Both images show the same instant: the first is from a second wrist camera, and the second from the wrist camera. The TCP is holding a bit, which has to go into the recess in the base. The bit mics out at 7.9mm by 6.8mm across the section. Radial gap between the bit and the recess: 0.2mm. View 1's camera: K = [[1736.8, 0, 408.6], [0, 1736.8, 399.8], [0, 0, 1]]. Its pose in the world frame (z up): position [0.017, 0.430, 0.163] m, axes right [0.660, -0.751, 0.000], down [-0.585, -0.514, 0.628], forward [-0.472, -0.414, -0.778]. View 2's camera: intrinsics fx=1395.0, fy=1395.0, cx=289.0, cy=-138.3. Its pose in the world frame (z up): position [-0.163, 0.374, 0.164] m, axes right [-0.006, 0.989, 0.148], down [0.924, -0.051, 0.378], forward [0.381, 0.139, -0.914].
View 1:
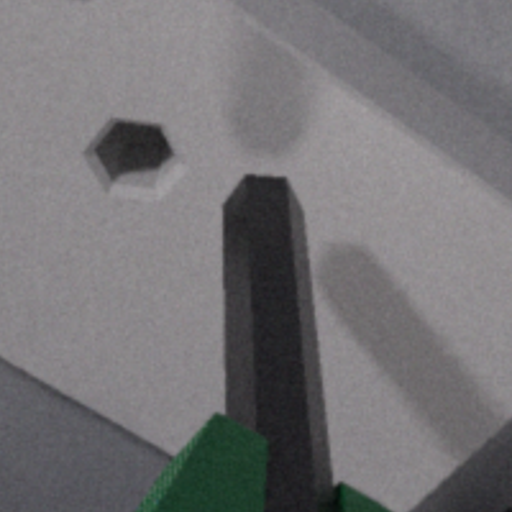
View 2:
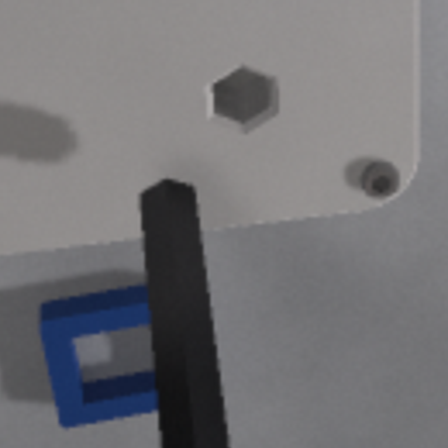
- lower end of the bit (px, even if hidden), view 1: [263, 205]
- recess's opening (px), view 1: [135, 160]
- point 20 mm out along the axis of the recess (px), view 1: [108, 275]
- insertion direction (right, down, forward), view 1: [0.00, -0.63, 0.78]
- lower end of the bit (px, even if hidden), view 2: [167, 198]
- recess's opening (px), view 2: [242, 99]
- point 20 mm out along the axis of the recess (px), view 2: [263, 193]
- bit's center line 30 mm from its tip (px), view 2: [190, 405]
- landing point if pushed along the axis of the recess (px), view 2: [163, 162]
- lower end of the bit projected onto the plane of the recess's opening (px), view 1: [268, 164]

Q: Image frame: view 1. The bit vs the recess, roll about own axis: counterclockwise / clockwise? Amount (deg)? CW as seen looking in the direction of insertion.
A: counterclockwise, 1°

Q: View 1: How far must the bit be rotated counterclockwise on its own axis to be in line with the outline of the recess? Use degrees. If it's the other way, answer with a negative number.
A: -1

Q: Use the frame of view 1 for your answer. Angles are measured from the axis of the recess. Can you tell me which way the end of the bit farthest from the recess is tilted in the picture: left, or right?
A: Right

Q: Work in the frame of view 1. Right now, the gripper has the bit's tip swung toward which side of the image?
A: Left

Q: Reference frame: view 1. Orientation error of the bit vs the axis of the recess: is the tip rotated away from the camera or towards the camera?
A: away

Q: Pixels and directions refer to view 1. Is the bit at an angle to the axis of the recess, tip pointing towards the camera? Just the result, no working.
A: no

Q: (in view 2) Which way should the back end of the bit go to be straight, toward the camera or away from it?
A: Toward the camera, by 9°.
